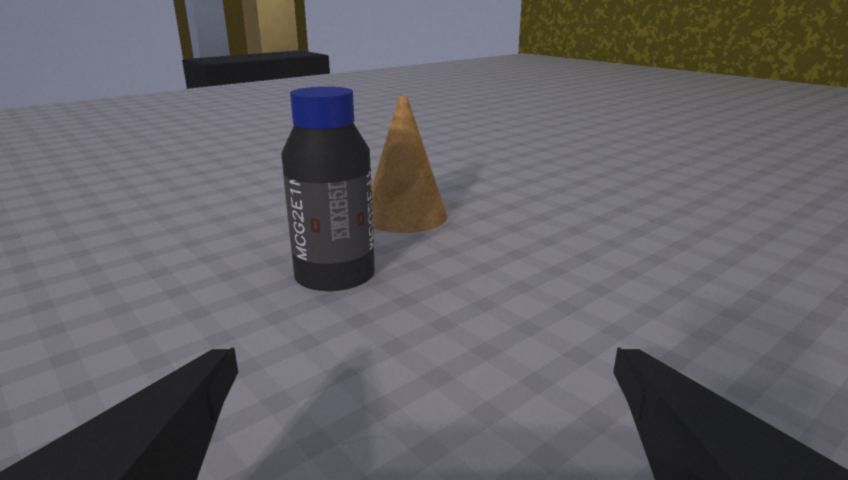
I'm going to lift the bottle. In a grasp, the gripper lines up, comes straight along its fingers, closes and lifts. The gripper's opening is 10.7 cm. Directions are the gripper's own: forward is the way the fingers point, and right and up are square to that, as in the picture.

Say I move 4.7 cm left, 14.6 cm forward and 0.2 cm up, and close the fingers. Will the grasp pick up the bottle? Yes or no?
Yes

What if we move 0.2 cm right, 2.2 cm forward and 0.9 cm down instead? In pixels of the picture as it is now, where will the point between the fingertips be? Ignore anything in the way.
(430, 342)

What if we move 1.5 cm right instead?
(477, 359)
